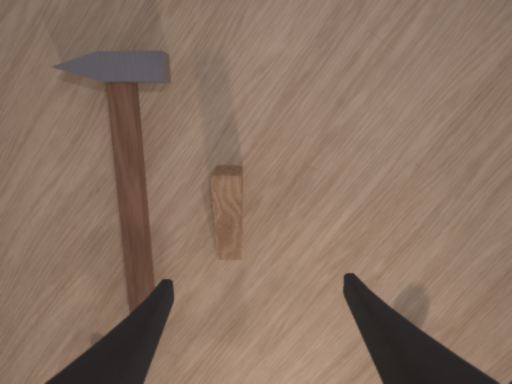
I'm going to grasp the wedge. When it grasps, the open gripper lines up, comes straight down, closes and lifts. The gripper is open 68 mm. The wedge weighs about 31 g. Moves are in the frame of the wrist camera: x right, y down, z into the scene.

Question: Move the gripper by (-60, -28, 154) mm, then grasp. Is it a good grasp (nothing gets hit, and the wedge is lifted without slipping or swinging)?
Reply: No.
